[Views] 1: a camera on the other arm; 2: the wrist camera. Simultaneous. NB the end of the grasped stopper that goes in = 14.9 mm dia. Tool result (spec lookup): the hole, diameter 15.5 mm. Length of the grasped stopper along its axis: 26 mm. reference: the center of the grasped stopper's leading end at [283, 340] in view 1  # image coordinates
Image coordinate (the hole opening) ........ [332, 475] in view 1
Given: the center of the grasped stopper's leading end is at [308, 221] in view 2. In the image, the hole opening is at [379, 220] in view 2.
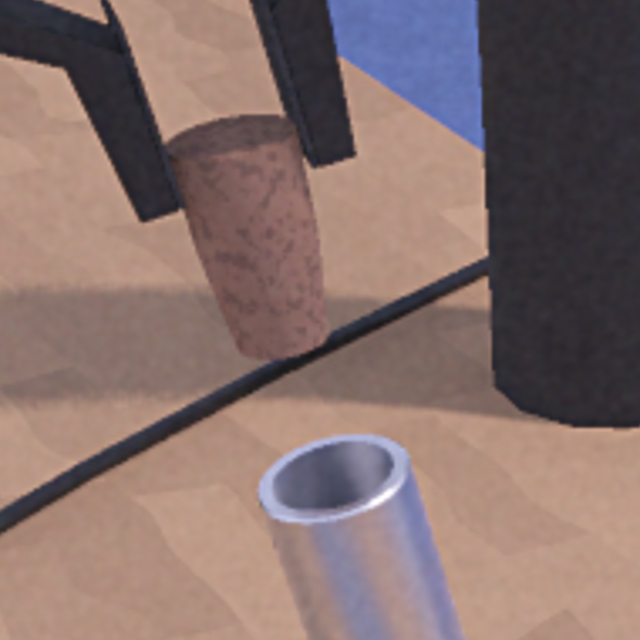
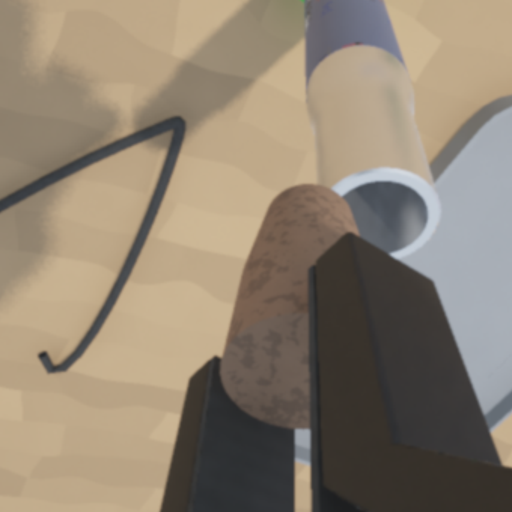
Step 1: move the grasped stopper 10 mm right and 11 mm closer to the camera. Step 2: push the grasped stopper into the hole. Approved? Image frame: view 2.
No. That move goes the wrong way. Tilt the grasped stopper's tail end 7° farther from the camera, pivoting on its tip. Move the grasped stopper 10 mm right and 11 mm farther from the camera. Then slide it straight in.
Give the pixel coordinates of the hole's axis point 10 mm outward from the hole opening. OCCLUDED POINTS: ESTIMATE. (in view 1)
[309, 405]
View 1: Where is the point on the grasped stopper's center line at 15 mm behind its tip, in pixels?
[253, 225]
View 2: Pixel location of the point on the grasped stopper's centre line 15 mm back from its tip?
[306, 297]
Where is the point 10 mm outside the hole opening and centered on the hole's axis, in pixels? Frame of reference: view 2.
[386, 264]
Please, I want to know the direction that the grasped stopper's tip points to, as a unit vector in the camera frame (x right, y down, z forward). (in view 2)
[0.03, -0.54, 0.84]
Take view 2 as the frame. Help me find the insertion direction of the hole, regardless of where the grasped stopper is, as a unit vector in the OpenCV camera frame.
[0.00, -0.63, 0.77]
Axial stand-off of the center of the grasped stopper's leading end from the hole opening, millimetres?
12 mm
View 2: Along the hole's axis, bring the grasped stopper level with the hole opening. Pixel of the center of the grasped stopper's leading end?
[308, 170]
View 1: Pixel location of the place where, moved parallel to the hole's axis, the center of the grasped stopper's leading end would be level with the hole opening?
[310, 420]
